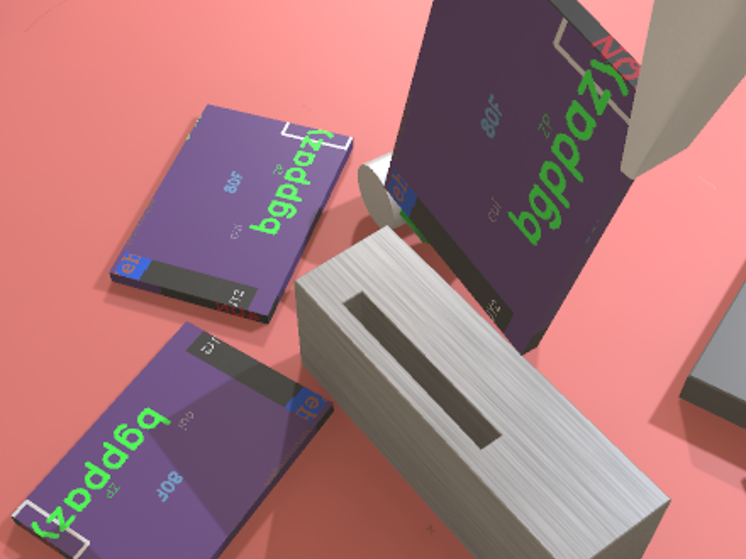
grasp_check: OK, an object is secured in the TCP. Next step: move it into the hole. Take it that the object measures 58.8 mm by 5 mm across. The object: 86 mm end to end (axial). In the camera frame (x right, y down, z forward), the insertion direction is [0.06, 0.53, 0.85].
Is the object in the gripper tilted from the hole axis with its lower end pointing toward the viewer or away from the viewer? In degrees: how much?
4° away
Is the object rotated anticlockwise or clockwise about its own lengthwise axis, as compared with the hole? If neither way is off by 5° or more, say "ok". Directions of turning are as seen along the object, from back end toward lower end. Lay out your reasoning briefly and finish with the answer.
Across its lower end, its midline runs from (391, 183) to (529, 352)
Matched to the hole, that would run from (387, 185) to (532, 350)
So it's rolled about 2° clockwise
Answer: ok
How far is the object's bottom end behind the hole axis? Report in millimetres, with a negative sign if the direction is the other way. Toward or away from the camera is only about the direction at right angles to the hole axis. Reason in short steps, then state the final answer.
Lower end at (457, 264), hole at (418, 366)
Gap along the axis ≈ 33.7 mm
Pushed straight in, it lands at (449, 341)
Its miss has a component of 27.3 px away from the viewer
Scale that way ≈ 2.96 px/mm
Offset = 27.3 / 2.96 = 9.2 mm
Answer: 9.2
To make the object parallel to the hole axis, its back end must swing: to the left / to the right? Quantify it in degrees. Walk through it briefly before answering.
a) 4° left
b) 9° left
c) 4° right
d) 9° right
Lower end at (457, 264)
50 mm back along its center line: (510, 132)
If it were straight, that would be at (473, 117)
The difference has a component of 38.1 px to the right
At about 4.72 px/mm, that's 38.1 / 4.72 = 8.1 mm
Its back end leans asin(8.1 / 50) = 9° that way, so its lower end points to the left
Answer: b
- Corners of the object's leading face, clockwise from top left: (383, 187), (398, 180), (536, 347), (521, 356)
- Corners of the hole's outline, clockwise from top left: (342, 303), (361, 291), (501, 435), (481, 449)
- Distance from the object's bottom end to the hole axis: 12.1 mm
